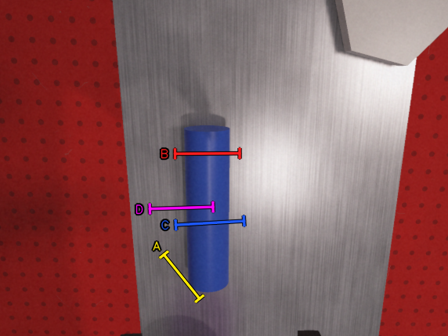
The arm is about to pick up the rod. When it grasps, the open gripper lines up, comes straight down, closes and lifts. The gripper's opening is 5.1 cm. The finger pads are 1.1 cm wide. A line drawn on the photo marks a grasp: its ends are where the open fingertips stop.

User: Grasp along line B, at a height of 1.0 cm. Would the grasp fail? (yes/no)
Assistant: no
